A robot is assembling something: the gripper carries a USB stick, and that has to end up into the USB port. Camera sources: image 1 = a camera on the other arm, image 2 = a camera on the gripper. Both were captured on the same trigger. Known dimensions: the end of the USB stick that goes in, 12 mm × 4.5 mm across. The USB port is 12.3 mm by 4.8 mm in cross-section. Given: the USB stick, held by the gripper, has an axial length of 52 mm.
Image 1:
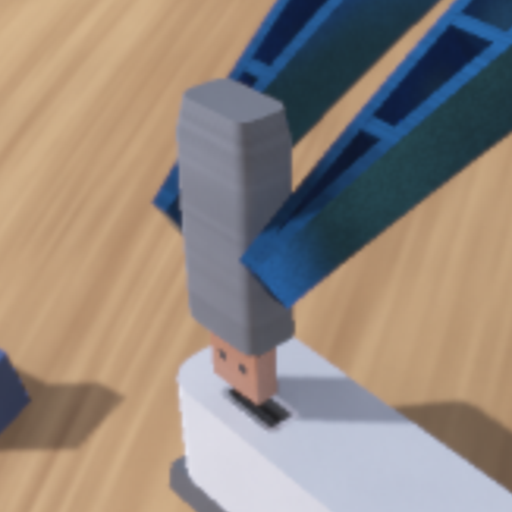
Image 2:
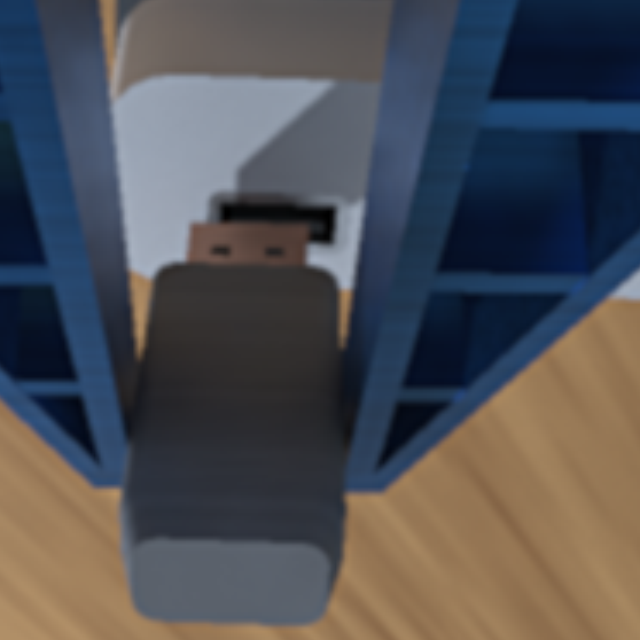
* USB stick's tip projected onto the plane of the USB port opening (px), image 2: (248, 227)
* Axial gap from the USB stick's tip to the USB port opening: 2.9 mm

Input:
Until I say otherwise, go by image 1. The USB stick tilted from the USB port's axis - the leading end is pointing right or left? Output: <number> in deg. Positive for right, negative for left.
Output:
1

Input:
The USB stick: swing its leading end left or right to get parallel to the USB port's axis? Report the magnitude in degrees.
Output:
Left, 1°

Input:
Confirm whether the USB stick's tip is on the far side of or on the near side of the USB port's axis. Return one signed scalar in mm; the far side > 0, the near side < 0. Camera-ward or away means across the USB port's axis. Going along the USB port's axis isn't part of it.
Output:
2.0
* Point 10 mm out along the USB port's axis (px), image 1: (257, 357)
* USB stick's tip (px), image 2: (248, 242)
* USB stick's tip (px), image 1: (245, 383)

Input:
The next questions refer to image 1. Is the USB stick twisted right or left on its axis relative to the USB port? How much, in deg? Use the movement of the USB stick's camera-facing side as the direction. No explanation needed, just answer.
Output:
Right, 1°
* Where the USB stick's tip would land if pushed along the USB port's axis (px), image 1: (245, 396)
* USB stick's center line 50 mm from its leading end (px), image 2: (230, 569)
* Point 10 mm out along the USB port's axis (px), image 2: (278, 274)
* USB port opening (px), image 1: (259, 403)
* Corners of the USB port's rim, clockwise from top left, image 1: (226, 392), (247, 380), (293, 415), (271, 428)
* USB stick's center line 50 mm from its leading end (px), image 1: (232, 109)
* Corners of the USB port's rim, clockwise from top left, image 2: (218, 200), (338, 205), (335, 245), (217, 241)
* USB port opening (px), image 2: (277, 223)

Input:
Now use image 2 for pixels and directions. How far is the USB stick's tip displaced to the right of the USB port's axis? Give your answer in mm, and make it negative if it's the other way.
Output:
-2.9

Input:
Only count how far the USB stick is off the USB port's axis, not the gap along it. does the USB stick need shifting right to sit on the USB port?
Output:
yes

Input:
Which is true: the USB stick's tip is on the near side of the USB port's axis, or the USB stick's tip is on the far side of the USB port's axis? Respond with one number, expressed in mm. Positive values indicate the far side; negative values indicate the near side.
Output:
0.5
